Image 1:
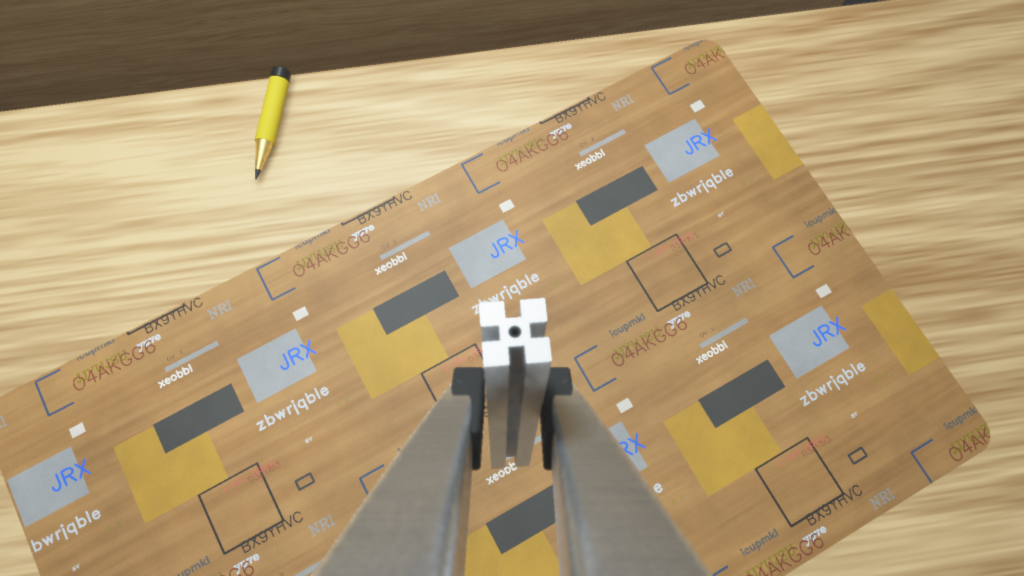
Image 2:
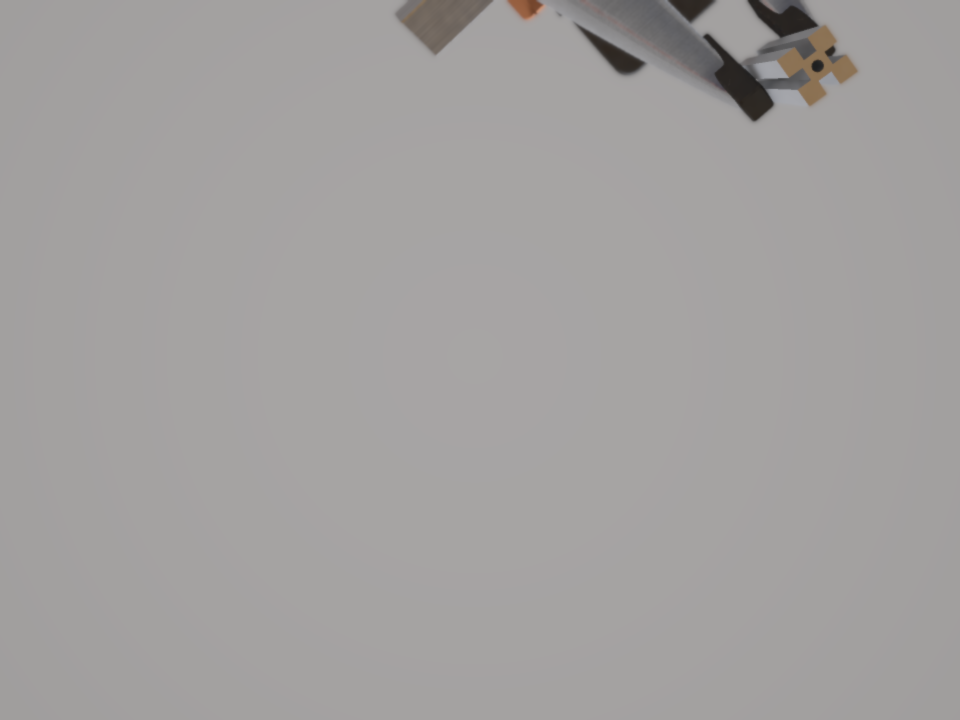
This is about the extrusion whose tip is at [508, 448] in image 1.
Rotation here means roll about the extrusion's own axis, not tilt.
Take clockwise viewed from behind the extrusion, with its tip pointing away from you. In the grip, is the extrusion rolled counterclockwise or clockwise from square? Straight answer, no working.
counterclockwise

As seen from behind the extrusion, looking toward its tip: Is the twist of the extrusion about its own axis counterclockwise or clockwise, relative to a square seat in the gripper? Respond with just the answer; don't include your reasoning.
counterclockwise

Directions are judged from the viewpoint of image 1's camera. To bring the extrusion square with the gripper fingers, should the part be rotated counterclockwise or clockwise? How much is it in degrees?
5 deg clockwise
